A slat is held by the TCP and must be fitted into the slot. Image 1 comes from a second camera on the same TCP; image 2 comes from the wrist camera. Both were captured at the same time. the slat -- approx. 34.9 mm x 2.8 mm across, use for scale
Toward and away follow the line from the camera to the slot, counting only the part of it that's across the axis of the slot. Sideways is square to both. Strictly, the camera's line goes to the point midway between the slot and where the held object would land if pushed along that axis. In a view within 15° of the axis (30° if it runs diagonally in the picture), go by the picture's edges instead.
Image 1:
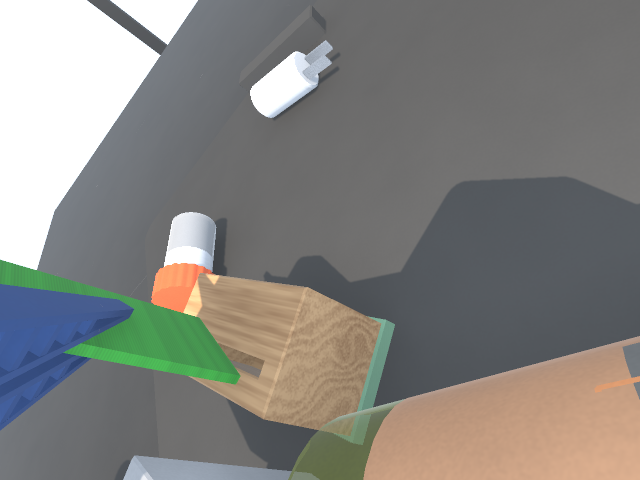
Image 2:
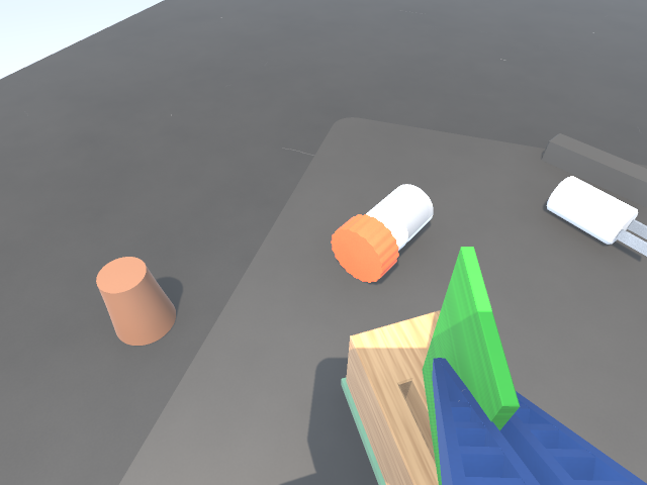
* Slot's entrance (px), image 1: (227, 354)
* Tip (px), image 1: (216, 347)
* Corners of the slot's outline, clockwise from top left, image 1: (203, 337), (263, 360), (257, 377), (197, 350)
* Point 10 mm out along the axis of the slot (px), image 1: (199, 346)
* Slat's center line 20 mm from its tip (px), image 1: (156, 333)
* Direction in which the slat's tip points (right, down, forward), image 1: [0.68, 0.36, 0.64]
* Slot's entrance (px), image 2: (432, 436)
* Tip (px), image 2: (434, 424)
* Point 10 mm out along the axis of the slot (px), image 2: (439, 424)
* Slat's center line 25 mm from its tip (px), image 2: (450, 390)
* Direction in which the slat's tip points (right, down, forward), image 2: [0.04, 0.67, 0.75]
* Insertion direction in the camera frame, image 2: [0.00, 0.69, 0.72]
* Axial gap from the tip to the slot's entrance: 0.003 m
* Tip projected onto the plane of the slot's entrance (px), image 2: (432, 429)
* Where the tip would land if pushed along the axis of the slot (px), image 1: (225, 350)
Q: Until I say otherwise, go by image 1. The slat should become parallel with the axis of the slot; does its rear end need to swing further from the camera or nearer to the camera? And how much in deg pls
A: 1.0 deg further
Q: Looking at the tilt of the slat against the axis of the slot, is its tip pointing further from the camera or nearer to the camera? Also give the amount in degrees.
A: 1.0 deg further
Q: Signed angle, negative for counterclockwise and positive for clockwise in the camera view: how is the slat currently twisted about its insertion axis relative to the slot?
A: 19.5°
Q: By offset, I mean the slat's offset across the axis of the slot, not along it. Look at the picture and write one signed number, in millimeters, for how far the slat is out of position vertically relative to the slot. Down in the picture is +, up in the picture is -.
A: -1 mm
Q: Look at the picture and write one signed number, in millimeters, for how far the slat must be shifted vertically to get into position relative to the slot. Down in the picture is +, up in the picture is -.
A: +1 mm
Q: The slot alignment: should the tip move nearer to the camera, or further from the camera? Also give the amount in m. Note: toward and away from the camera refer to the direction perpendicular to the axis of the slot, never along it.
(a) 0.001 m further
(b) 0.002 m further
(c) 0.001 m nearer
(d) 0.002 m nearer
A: d
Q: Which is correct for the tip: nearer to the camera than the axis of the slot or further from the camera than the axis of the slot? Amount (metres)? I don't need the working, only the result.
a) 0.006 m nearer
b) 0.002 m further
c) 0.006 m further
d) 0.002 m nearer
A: b
